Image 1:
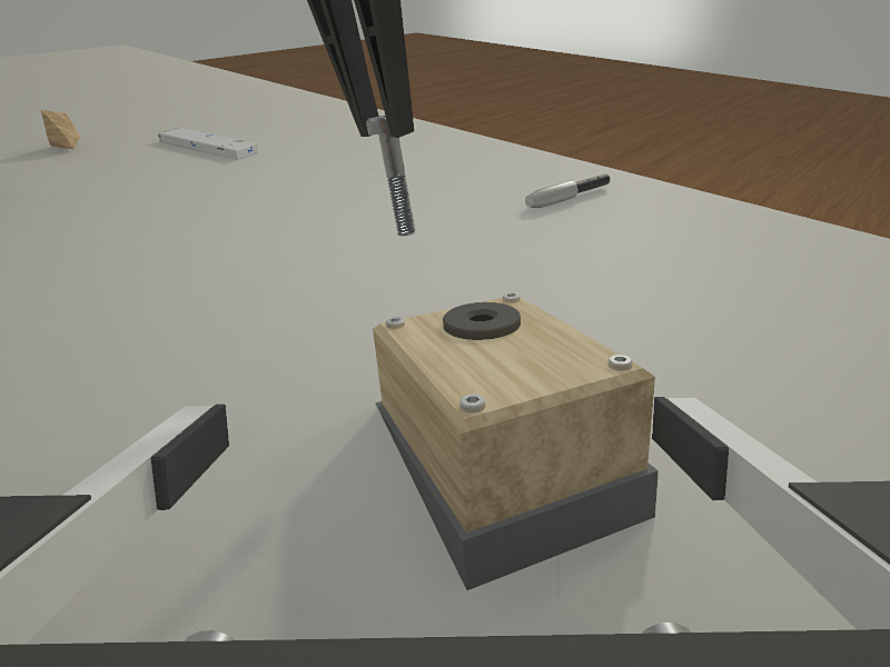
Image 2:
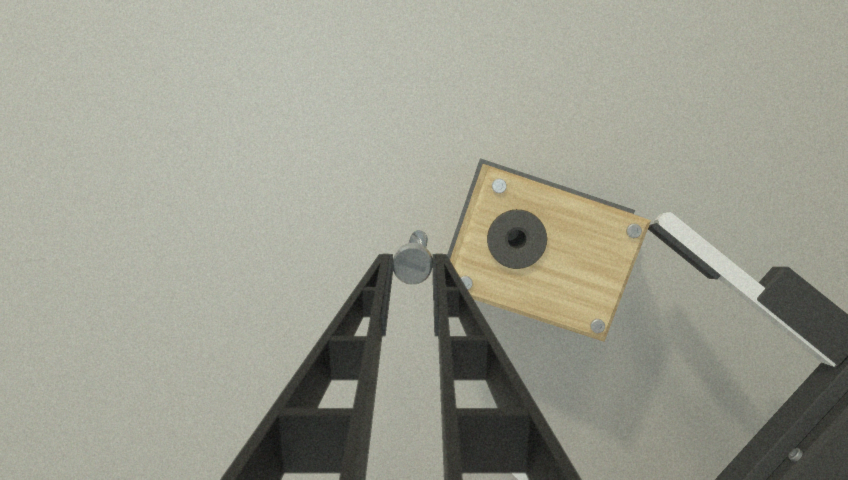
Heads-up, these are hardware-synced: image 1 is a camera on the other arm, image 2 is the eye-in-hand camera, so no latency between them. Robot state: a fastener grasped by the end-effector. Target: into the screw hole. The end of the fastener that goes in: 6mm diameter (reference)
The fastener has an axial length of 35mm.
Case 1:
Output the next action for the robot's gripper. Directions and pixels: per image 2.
Tilt the fastener's back end 3° to the right and 4° toward the top of the picture, pivoting on its tip. Shift the fastener 35 mm to the right and 3 mm toward the bottom of the picture. Then guide it straight in.
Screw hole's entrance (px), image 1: [481, 315]
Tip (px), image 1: [406, 233]
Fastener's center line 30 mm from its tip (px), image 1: [388, 133]
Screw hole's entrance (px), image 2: [517, 239]
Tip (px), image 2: [419, 238]
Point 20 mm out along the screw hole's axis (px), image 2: [526, 249]
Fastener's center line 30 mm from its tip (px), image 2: [413, 261]
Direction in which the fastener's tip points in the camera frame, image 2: [0.05, -0.22, 0.97]
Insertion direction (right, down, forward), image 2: [0.00, -0.15, 0.99]
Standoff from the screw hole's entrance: 17 mm
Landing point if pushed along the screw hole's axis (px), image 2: [419, 231]
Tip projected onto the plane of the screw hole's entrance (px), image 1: [411, 286]
